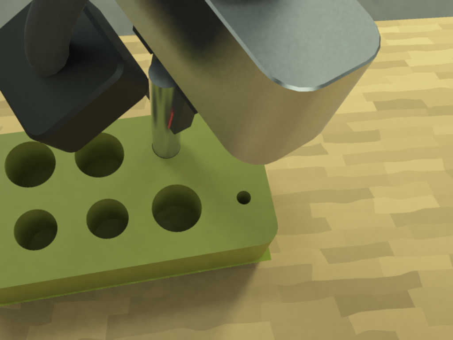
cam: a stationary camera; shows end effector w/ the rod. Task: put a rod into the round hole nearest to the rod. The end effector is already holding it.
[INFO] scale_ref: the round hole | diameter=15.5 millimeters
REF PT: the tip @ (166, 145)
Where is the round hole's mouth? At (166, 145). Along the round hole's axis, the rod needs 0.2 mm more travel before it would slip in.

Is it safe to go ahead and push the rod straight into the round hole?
Yes. It's lined up and straight, so slide it straight in.
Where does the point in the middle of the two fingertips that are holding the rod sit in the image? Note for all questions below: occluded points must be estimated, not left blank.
(167, 111)
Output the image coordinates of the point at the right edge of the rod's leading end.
(180, 145)
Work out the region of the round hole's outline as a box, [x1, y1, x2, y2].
[152, 132, 180, 158]
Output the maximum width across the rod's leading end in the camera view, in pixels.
28 px
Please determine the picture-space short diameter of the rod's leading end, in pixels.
25 px
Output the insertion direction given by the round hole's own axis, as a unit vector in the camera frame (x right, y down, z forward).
[-0.09, 0.36, 0.93]
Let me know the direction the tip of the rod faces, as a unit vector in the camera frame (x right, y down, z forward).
[-0.09, 0.36, 0.93]
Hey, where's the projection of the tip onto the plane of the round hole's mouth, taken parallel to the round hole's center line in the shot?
(166, 145)
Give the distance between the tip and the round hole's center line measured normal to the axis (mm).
0.1 mm
